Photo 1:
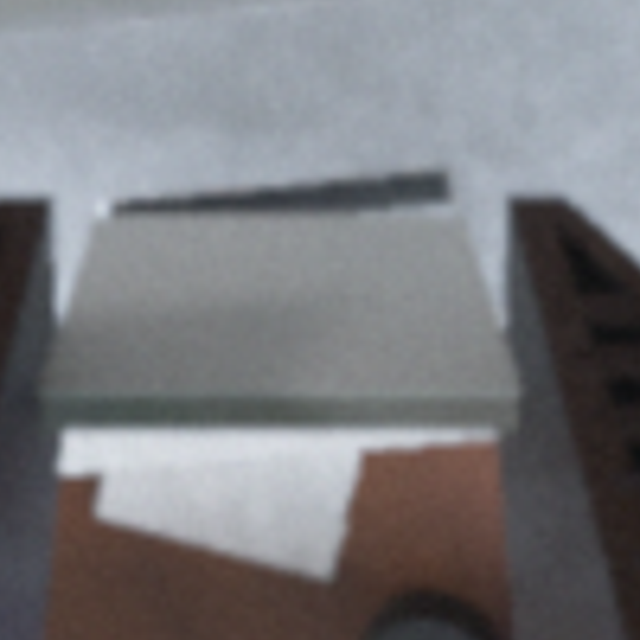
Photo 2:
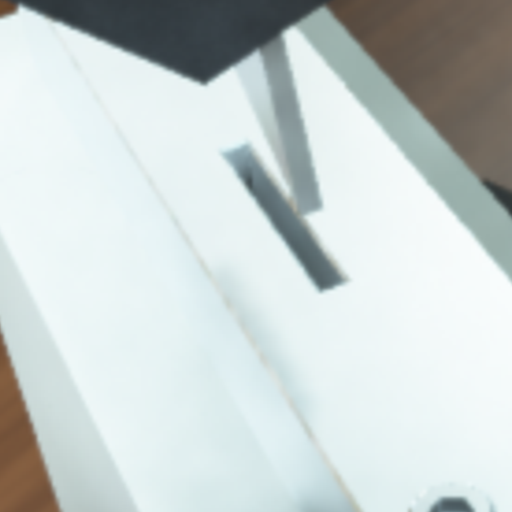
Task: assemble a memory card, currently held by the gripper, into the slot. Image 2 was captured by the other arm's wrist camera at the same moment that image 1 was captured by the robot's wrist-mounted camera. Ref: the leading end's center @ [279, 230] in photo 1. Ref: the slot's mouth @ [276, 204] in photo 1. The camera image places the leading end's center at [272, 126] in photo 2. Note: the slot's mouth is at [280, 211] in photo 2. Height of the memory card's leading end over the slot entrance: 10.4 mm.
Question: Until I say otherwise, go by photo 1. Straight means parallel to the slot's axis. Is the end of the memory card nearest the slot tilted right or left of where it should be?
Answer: left
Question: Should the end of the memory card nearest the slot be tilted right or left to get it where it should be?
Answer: right
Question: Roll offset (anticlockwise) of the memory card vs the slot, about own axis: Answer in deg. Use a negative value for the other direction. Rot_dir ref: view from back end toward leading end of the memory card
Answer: -7
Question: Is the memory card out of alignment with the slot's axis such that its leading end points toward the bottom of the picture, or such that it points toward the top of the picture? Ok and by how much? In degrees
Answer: 5° up
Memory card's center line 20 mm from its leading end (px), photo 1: [279, 332]
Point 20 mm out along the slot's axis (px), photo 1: [239, 267]
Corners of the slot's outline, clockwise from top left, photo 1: [103, 203], [447, 169], [451, 205], [107, 238]
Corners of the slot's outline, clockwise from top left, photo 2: [221, 149], [244, 140], [346, 280], [320, 289]
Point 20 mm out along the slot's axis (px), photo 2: [248, 26]
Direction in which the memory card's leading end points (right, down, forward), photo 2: [0.13, 0.65, 0.75]
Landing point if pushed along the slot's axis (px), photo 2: [288, 219]
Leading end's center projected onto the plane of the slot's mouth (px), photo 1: [296, 199]
